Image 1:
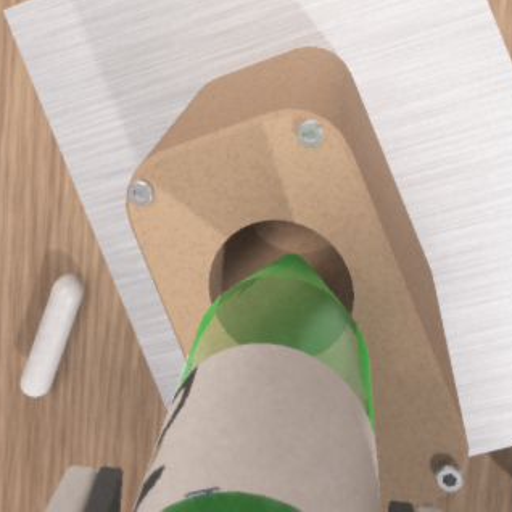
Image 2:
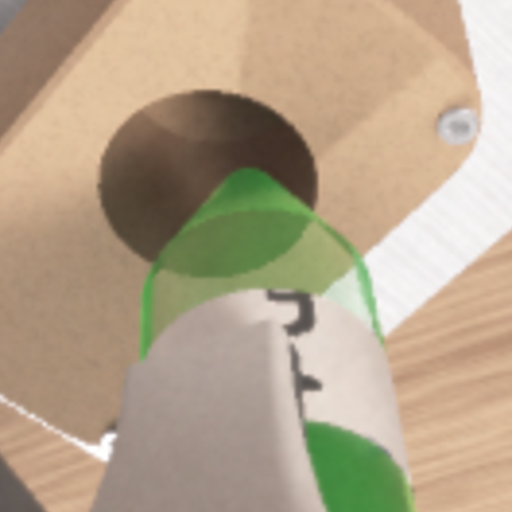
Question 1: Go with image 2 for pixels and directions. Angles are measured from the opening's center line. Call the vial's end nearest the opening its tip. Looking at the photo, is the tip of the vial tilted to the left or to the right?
To the left.
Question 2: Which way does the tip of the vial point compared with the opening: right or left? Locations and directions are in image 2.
Left
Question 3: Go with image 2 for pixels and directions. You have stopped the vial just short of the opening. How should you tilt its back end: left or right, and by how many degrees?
Left, 3.4°
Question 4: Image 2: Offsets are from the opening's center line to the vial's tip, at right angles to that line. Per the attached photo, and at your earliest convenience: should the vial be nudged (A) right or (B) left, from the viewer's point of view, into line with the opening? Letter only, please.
B
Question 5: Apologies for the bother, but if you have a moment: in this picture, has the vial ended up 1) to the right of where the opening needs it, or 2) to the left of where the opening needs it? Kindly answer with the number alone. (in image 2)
1
